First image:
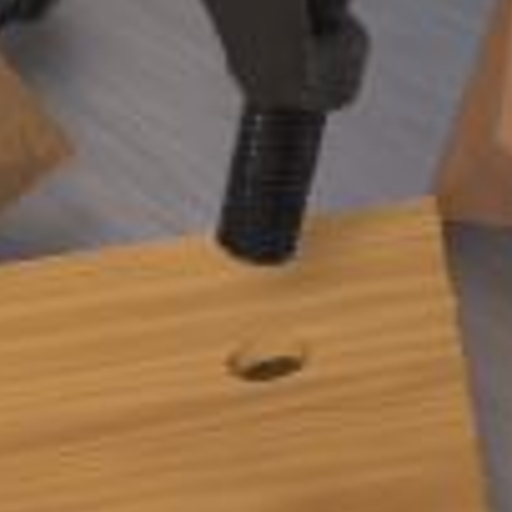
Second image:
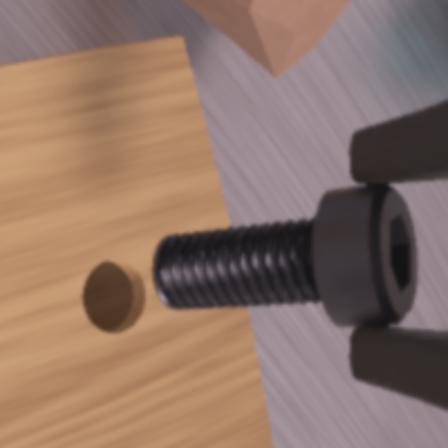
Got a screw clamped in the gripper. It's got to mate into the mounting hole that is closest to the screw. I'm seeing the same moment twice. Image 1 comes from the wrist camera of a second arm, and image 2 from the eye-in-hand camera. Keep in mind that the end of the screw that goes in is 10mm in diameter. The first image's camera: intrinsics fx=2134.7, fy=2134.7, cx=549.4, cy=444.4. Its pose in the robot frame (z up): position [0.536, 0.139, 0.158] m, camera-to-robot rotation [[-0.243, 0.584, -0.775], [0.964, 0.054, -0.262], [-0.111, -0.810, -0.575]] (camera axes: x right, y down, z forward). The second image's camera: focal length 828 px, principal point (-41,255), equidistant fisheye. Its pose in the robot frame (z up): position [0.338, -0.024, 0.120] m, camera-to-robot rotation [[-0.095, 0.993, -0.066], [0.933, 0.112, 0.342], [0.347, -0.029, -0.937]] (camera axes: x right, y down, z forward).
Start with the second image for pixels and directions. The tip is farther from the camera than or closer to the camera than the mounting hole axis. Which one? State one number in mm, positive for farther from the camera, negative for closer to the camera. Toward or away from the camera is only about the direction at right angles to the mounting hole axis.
0.0
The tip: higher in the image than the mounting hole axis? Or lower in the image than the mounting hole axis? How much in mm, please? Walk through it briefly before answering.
Tip at (172,272), mounting hole at (114,296)
Gap along the axis ≈ 14.0 mm
Pushed straight in, it lands at (115,273)
Its miss has a component of 23.1 px up in the image
Scale that way ≈ 7.11 px/mm
Offset = 23.1 / 7.11 = 3.2 mm
Answer: Higher, 3.2 mm
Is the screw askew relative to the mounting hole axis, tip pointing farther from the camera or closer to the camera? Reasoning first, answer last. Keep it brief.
Tip at (172,272)
30 mm back along its center line: (398,253)
If it were straight, that would be at (345,268)
The difference has a component of 68.5 px farther from the camera
At about 6.21 px/mm, that's 68.5 / 6.21 = 11.0 mm
Its back end leans asin(11.0 / 30) = 22° that way, so its tip points closer to the camera
Answer: Closer
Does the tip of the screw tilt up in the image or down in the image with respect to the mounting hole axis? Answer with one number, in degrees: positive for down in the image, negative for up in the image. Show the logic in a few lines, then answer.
Tip at (172,272)
30 mm back along its center line: (398,253)
If it were straight, that would be at (345,268)
The difference has a component of 17.8 px up in the image
At about 9.86 px/mm, that's 17.8 / 9.86 = 1.8 mm
Its back end leans asin(1.8 / 30) = 3° that way, so its tip points down in the image
Answer: 3
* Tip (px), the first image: (254,245)
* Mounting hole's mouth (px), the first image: (269,357)
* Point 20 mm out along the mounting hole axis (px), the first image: (237,215)
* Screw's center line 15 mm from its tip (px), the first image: (279,137)
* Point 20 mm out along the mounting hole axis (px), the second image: (199,298)
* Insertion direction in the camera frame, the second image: [-0.35, 0.03, 0.94]
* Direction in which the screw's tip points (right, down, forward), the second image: [-0.67, 0.08, 0.74]
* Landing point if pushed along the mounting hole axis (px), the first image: (276,342)
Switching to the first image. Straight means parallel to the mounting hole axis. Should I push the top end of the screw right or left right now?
Left
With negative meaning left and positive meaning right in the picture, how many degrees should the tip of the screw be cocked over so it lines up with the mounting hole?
21°
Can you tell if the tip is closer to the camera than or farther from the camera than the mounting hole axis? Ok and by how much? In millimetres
Farther, 3.0 mm
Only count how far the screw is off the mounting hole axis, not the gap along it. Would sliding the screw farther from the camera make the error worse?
Yes
